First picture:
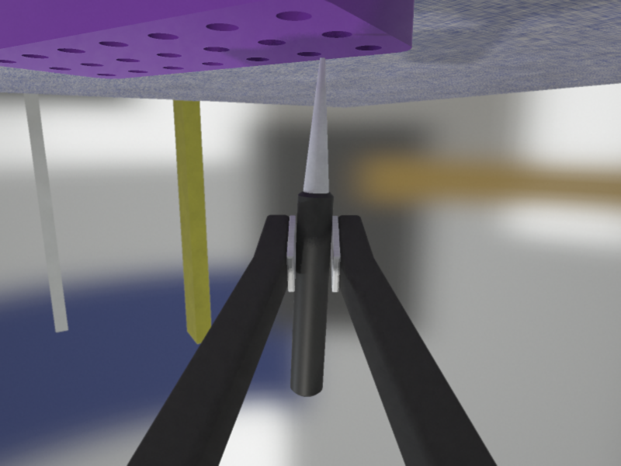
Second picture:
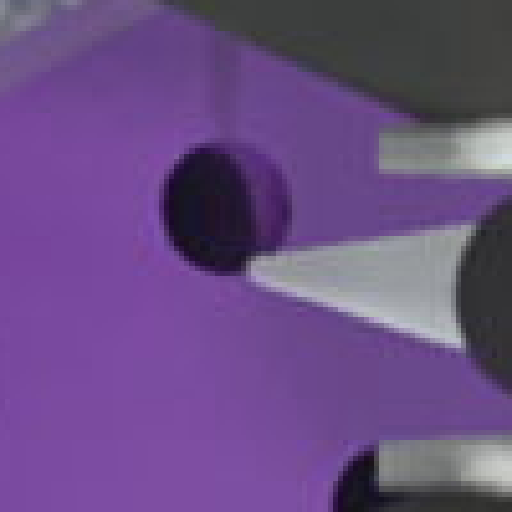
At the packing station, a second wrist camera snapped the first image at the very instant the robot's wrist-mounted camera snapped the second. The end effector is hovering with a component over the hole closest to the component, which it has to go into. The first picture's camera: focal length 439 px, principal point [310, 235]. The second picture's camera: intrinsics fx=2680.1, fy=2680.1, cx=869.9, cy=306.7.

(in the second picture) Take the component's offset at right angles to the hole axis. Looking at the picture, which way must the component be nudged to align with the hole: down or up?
Up

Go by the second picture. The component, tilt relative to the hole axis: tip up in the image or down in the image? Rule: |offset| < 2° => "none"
up

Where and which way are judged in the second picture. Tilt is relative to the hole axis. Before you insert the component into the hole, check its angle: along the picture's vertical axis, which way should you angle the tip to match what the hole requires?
Down
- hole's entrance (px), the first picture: [336, 34]
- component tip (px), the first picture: [322, 58]
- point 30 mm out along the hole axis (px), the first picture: [334, 158]
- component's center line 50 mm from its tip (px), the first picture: [313, 253]
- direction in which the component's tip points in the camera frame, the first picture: [0.05, -0.97, -0.22]
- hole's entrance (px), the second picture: [226, 208]
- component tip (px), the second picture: [260, 269]
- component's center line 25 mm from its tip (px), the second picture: [463, 286]
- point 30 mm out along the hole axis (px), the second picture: [462, 188]
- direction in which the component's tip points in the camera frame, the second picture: [-0.56, -0.04, 0.83]
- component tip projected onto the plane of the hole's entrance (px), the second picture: [223, 271]
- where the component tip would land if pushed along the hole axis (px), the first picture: [322, 34]
